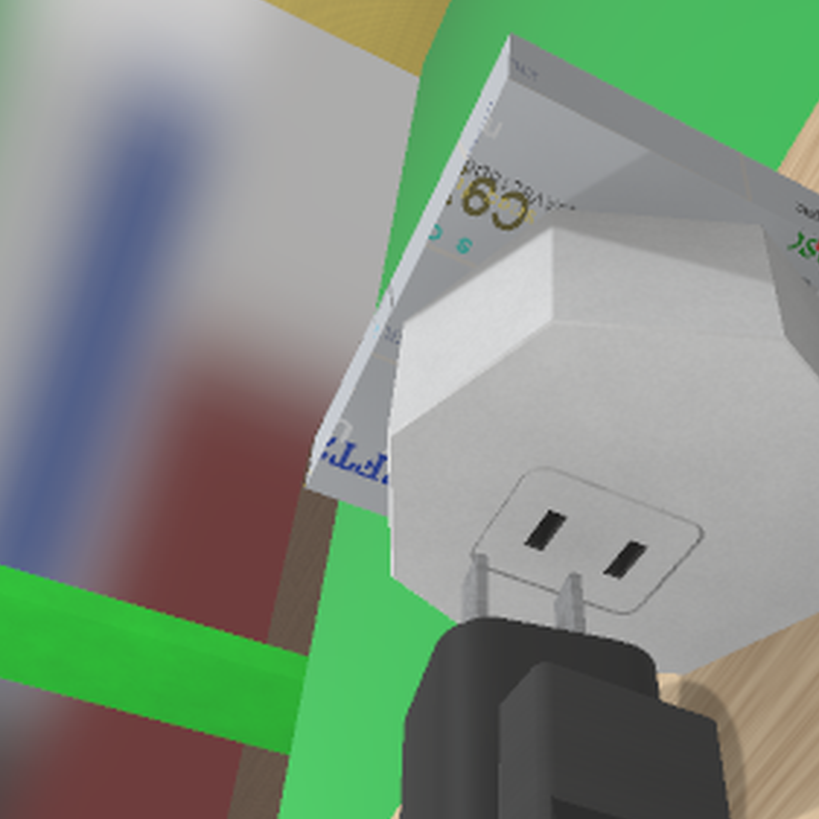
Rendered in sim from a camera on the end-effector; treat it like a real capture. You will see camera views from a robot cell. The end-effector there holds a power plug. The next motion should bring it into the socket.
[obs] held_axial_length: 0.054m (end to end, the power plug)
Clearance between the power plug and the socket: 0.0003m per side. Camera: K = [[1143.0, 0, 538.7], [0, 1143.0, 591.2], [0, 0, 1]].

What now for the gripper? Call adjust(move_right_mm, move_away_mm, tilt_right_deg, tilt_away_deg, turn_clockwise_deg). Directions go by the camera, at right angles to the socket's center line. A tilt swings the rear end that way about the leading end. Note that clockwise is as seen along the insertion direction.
adjust(8.7, 4.3, -3, 2, 8)

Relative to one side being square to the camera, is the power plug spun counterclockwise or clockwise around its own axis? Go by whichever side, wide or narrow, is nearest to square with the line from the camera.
Clockwise
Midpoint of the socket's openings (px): (586, 545)
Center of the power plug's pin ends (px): (521, 577)
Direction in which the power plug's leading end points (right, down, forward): [-0.05, -0.73, 0.68]
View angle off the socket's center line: 47 degrees
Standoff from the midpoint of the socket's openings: 9.8 mm
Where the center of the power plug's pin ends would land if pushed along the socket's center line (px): (522, 524)
